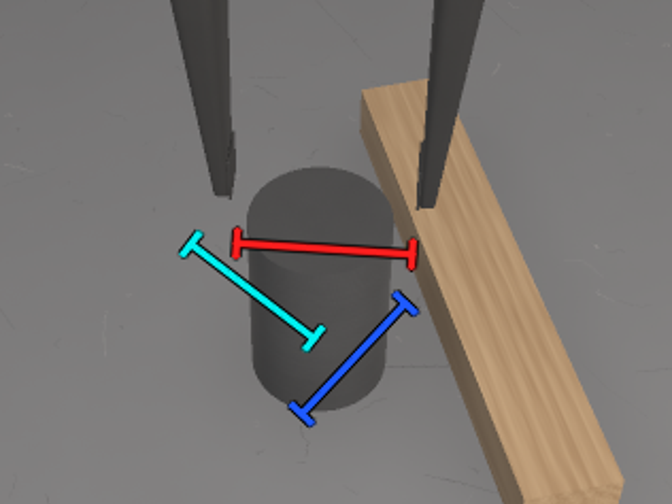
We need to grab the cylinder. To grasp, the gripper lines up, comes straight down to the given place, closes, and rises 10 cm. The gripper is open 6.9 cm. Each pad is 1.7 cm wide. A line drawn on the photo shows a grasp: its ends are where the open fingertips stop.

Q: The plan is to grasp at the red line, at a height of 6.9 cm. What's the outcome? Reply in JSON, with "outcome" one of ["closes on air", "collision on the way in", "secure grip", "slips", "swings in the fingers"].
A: {"outcome": "secure grip"}
